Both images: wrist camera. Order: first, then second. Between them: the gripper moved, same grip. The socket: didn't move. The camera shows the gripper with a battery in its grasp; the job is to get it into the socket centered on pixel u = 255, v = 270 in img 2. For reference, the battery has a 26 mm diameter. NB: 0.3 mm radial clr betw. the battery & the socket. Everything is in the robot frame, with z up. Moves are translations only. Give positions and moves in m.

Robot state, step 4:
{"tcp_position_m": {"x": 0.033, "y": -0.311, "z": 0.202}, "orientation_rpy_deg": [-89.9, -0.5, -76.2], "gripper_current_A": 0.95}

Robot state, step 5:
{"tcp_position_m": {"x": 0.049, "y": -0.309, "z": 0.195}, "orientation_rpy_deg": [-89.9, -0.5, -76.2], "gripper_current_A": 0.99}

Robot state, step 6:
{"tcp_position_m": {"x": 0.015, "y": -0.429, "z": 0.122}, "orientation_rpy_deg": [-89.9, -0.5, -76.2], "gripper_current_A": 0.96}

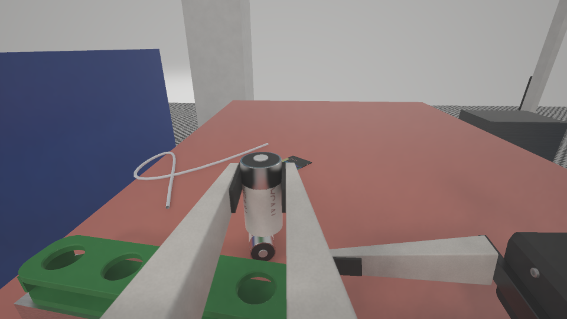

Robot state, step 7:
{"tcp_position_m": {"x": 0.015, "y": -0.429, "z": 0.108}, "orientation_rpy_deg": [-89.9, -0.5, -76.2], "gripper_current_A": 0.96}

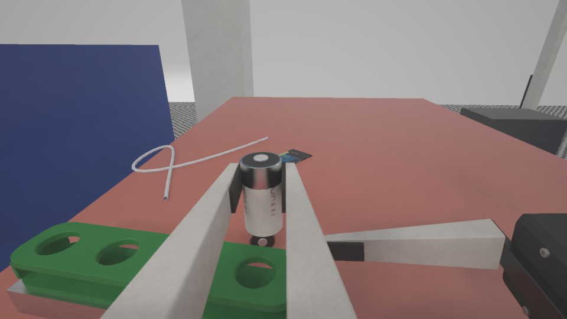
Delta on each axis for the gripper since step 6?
{"x": 0.000, "y": 0.000, "z": -0.014}
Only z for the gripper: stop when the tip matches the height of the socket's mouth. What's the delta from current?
{"x": 0.000, "y": 0.000, "z": -0.022}
